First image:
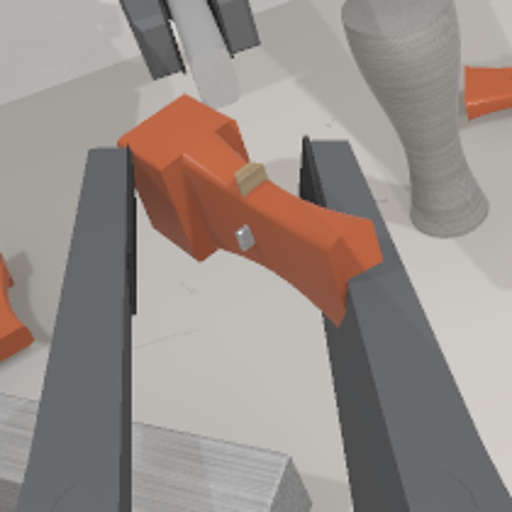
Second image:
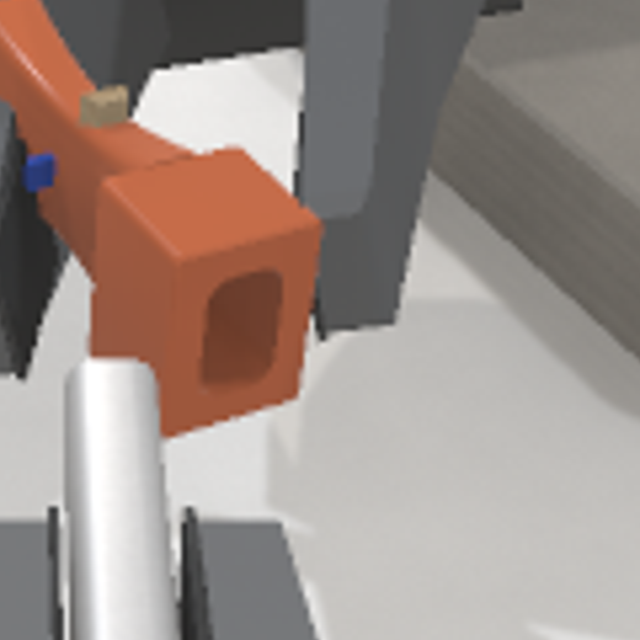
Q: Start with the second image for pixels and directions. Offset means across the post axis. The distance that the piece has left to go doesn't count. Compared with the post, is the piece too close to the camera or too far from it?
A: Too far

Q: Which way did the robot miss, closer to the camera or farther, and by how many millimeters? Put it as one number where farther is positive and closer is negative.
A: +4 mm

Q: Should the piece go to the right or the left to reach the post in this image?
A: The left

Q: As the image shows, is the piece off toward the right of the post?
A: Yes

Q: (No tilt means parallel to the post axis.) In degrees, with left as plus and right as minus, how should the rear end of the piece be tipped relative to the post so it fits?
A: -26°

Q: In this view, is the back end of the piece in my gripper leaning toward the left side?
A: Yes

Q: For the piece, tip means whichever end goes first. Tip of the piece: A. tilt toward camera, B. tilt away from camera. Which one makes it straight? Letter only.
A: A

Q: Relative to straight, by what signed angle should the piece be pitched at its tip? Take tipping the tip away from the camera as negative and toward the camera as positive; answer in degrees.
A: +5°

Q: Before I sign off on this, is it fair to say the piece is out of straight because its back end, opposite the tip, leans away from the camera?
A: No
